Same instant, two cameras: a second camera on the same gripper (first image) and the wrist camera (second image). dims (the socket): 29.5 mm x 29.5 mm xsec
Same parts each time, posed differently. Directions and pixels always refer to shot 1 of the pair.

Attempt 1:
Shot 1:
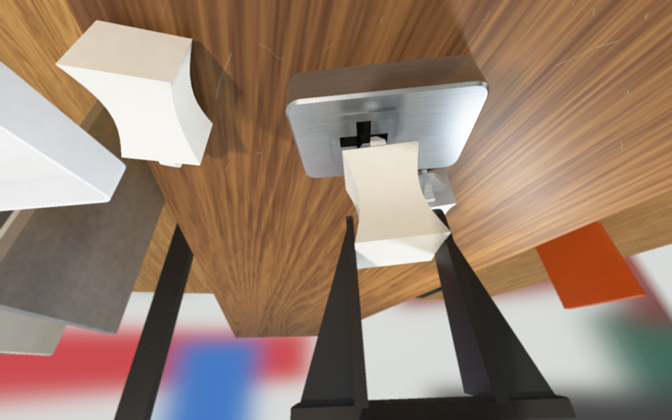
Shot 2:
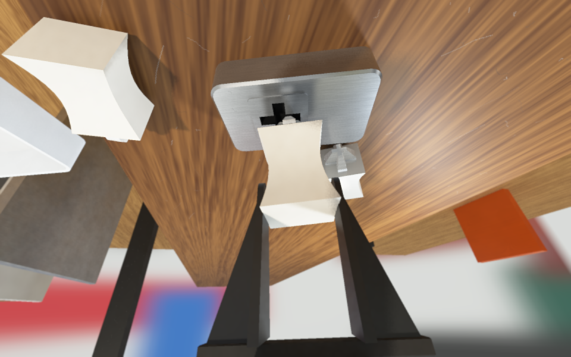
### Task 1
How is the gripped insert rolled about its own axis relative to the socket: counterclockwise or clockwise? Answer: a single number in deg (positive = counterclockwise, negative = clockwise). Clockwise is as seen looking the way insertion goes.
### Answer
0

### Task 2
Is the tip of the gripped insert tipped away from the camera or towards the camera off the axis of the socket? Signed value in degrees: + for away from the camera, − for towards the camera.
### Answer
-1
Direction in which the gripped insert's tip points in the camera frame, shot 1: [-0.09, -0.86, 0.50]

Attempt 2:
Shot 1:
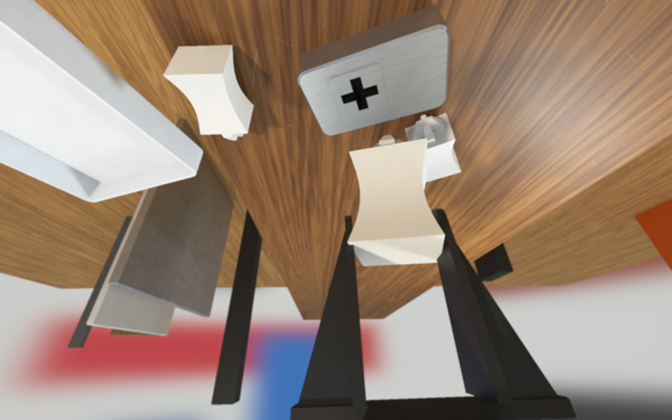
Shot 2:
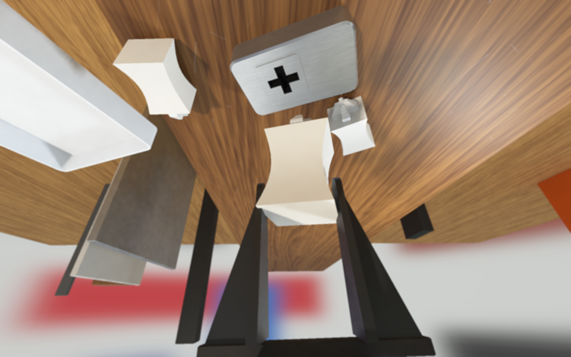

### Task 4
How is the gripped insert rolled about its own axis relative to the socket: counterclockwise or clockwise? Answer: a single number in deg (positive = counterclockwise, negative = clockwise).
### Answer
-2

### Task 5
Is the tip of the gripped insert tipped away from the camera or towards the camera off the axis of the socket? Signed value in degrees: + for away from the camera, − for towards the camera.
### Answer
0
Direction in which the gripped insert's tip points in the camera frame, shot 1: [0.04, -0.87, 0.49]

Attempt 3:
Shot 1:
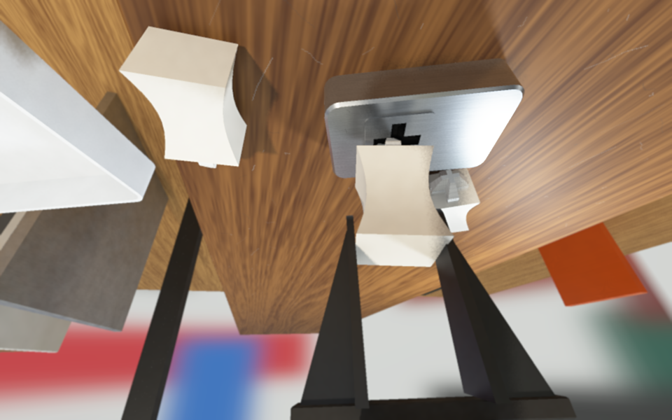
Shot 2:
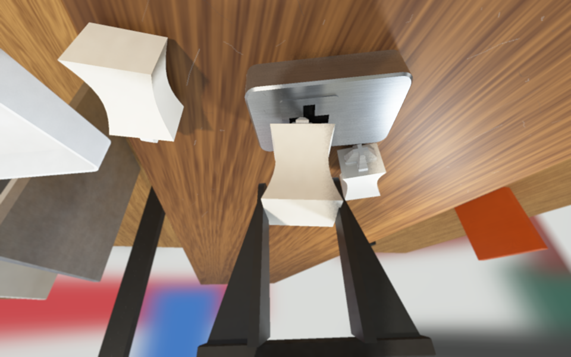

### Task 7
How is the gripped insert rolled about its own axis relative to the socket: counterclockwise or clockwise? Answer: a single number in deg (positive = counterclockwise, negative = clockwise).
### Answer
-3

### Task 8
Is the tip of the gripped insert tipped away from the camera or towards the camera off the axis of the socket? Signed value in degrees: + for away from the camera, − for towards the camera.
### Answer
+3
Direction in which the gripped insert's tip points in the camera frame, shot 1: [0.05, -0.85, 0.53]

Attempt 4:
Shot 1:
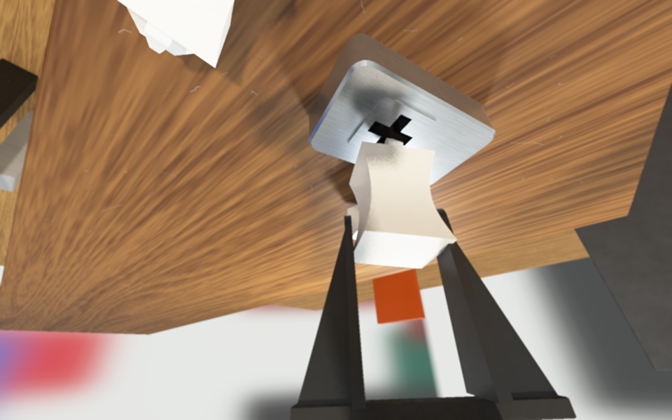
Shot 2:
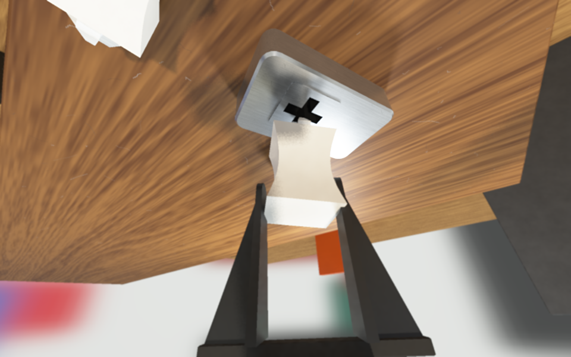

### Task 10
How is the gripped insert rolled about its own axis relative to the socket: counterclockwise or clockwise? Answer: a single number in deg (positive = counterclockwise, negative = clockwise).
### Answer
+20

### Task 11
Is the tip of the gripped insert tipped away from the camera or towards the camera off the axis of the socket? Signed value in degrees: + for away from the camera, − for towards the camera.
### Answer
+3
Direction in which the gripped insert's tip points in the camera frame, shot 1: [0.03, -0.84, 0.54]

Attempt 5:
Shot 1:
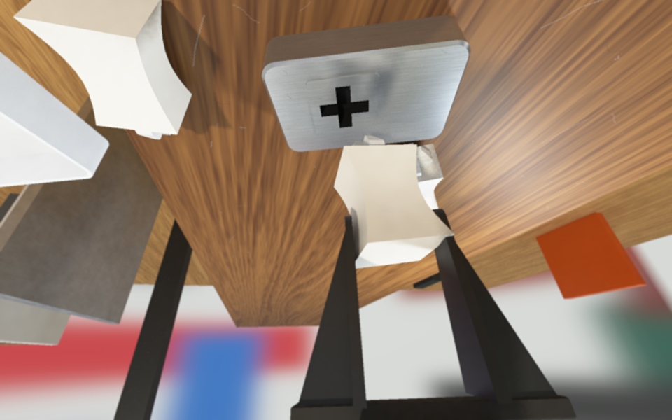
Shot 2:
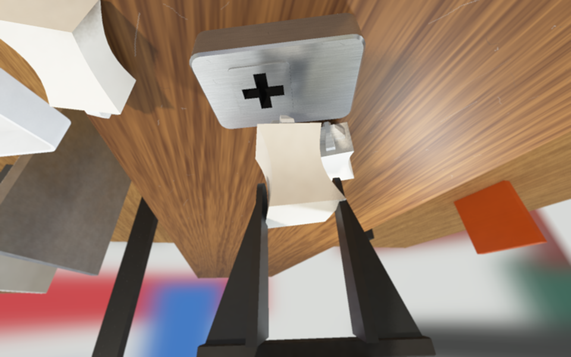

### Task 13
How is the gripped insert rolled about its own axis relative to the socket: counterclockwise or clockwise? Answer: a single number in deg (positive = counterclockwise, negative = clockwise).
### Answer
-14

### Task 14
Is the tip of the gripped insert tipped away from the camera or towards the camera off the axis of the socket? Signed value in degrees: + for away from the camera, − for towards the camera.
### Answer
-2
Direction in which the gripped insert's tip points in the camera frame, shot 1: [-0.17, -0.87, 0.46]

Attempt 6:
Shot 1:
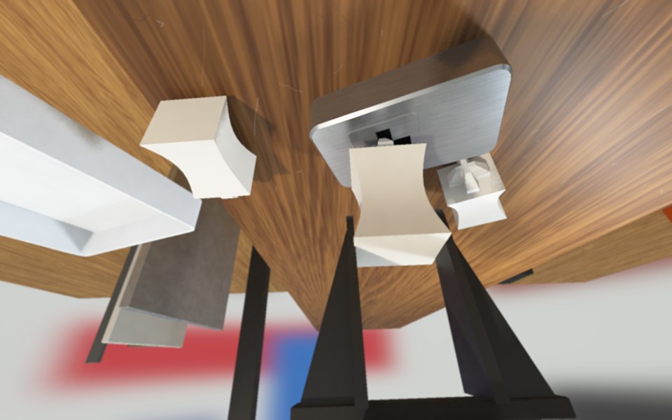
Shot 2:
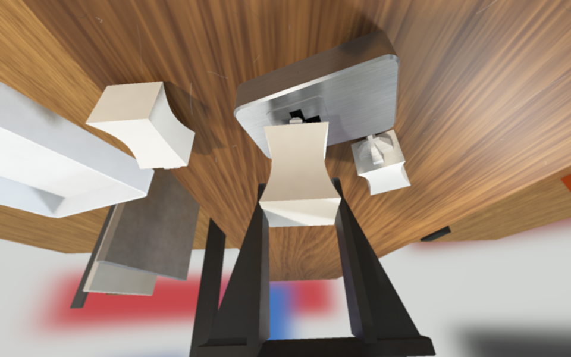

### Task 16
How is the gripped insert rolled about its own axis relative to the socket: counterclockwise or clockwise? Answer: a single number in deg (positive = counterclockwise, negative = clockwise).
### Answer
-16

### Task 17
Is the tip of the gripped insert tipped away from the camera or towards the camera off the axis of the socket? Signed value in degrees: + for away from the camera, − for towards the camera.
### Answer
+3
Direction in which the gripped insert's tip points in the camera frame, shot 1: [-0.01, -0.84, 0.54]
